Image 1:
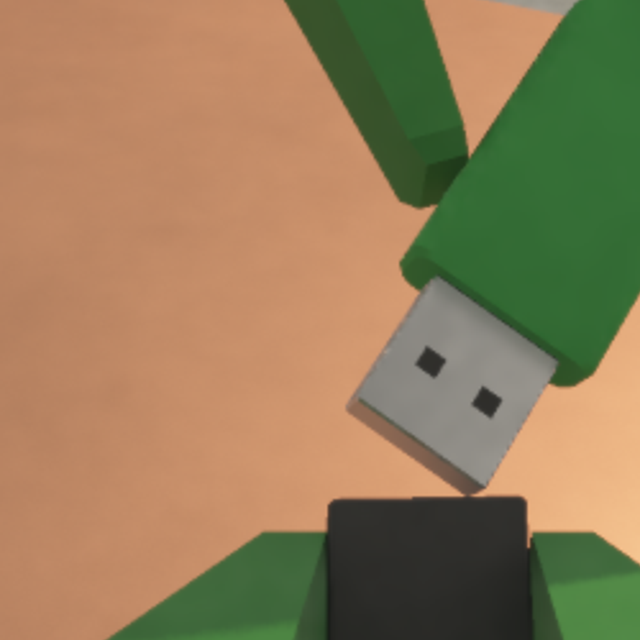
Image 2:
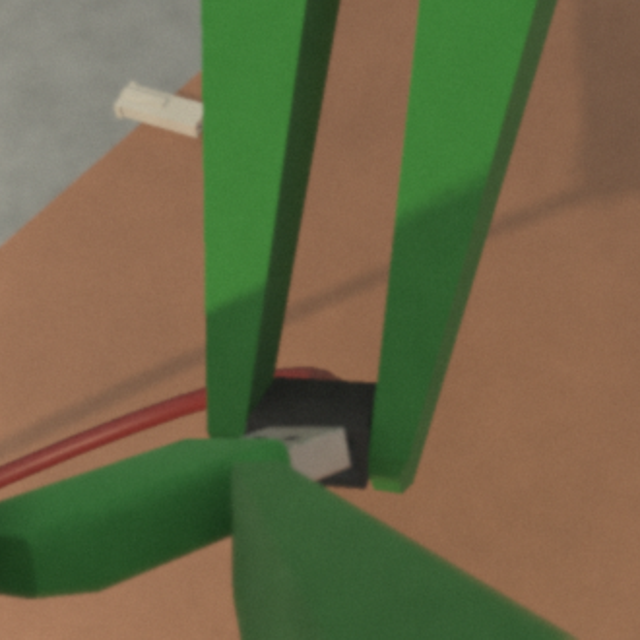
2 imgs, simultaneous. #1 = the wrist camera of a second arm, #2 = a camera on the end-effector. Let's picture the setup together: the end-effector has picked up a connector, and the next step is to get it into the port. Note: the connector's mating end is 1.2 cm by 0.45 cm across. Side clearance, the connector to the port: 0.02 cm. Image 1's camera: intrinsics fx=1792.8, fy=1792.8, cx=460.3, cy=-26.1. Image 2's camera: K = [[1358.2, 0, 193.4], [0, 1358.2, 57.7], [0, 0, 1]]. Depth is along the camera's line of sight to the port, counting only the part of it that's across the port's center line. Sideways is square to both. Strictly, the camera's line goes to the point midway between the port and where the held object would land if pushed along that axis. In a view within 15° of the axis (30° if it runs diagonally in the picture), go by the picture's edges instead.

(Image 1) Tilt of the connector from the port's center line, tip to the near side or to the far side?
near side
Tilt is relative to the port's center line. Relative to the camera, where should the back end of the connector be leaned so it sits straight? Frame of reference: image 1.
Toward the camera
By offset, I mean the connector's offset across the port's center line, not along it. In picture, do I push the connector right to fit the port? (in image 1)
Yes
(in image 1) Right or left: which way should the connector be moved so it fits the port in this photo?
right
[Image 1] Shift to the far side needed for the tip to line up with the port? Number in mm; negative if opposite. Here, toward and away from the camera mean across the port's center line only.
2.4
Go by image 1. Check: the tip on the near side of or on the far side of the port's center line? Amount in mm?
near side, 2.4 mm
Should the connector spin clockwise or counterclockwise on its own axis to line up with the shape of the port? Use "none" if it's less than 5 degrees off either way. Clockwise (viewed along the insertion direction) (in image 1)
clockwise
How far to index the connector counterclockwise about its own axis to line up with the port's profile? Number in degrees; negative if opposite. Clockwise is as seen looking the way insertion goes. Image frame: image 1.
-13
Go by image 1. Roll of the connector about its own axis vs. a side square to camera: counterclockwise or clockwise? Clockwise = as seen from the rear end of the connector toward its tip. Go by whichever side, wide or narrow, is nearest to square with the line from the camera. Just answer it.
counterclockwise
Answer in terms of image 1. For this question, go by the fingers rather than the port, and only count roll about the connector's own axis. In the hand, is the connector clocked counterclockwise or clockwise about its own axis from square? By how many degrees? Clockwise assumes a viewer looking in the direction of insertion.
counterclockwise, 15 degrees
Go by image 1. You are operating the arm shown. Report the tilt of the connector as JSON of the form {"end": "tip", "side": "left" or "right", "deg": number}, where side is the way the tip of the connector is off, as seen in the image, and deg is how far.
{"end": "tip", "side": "left", "deg": 33}
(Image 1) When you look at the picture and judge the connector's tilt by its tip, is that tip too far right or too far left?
The tip is too far left.
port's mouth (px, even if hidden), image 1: (425, 507)
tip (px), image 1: (412, 449)
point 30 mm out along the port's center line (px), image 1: (415, 147)
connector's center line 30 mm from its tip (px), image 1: (597, 152)
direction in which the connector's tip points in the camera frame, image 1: [-0.51, 0.71, -0.49]
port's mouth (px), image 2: (305, 455)
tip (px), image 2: (309, 446)
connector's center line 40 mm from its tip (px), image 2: (41, 546)
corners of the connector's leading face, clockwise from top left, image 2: (269, 426), (344, 426), (351, 466), (275, 464)
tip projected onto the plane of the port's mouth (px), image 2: (313, 436)
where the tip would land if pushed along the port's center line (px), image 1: (414, 500)
